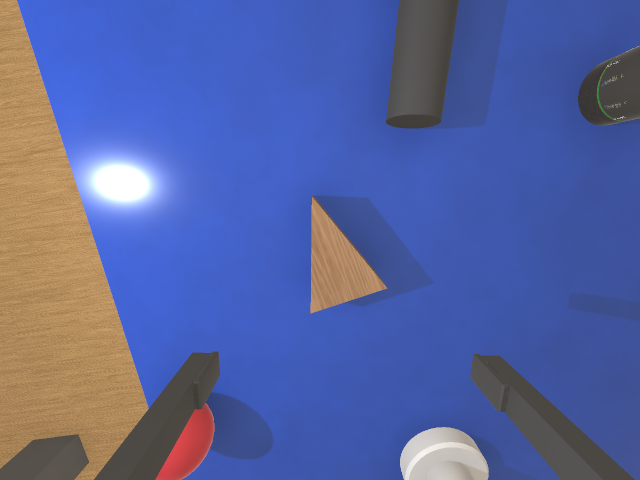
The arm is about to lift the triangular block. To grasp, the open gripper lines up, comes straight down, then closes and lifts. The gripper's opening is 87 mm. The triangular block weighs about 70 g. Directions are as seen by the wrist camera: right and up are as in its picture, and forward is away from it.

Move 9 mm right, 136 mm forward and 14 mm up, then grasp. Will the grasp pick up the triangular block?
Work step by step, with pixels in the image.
Open fingertips: (290, 272) and (389, 273)
Their height above the table: 22 mm
Way in: clear.
The fingers overlap it by 16 mm from their tips.
Width at the pads: 57 mm
Once gripped, the pads press on it about 20° from head-on.
Weight: about 70 g
Center of mass: (335, 261), 13 mm horizontally from the middle of where it's gripped
The pads can hold that.
Answer: Yes.

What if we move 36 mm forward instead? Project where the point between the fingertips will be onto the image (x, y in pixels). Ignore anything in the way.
(338, 328)

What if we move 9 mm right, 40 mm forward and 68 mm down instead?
(355, 460)

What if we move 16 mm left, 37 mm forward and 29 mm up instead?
(306, 267)

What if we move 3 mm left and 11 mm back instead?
(339, 382)

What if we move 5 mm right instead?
(361, 363)

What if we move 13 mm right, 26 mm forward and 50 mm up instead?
(369, 223)

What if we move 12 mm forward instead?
(342, 349)
